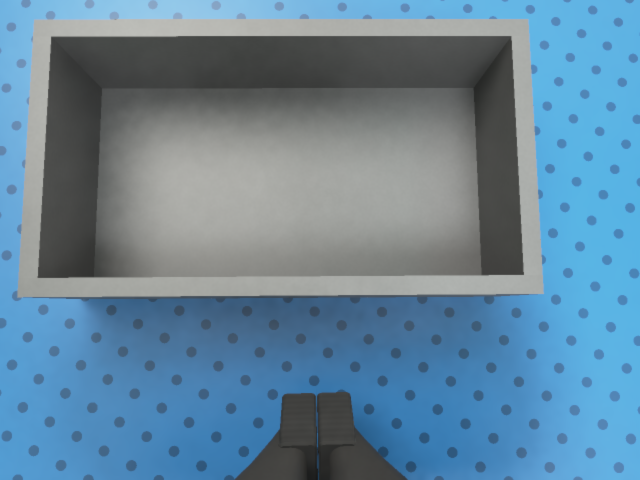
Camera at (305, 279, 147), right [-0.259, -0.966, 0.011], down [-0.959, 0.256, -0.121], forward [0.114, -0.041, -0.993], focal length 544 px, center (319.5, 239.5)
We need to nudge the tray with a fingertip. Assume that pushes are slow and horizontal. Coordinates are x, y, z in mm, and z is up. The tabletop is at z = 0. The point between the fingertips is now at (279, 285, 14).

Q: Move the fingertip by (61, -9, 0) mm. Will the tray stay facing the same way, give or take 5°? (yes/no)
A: yes
